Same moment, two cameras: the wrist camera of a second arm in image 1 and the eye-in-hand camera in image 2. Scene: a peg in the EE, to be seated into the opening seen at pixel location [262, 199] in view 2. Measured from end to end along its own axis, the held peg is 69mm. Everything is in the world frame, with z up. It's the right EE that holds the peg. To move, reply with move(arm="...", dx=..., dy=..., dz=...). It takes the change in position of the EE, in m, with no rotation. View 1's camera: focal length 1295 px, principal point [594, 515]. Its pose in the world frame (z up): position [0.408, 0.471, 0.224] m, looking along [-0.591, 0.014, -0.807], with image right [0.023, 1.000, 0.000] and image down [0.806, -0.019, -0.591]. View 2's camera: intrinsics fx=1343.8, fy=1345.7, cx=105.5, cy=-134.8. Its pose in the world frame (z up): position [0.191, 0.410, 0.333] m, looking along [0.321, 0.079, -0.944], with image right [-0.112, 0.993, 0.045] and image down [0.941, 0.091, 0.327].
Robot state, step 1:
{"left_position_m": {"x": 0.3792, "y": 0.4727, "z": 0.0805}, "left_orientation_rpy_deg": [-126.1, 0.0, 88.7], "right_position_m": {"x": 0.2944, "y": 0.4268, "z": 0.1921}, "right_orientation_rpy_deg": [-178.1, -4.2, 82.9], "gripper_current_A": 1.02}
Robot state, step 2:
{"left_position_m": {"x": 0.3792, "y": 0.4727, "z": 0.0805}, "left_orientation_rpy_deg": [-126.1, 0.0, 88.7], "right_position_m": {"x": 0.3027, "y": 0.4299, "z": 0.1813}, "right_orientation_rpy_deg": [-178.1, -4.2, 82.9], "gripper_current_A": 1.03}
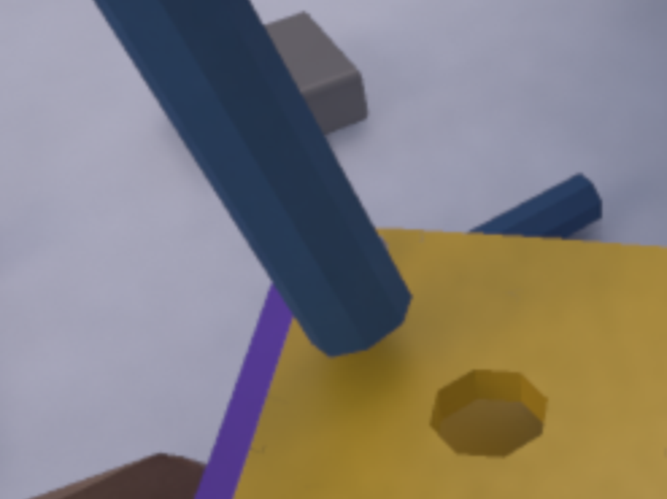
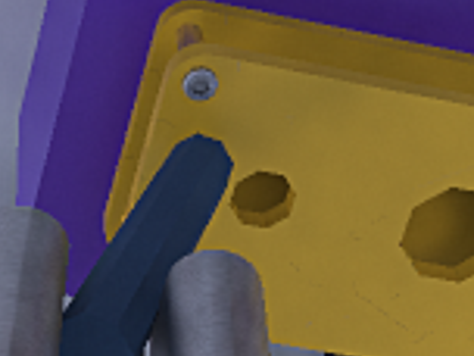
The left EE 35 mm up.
move(arm="left", dx=0.0000, dy=0.0000, dz=0.0350)
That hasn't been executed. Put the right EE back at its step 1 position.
move(arm="right", dx=-0.0083, dy=-0.0031, dz=0.0108)
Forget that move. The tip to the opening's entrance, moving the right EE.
move(arm="right", dx=0.0089, dy=0.0129, dz=-0.0044)
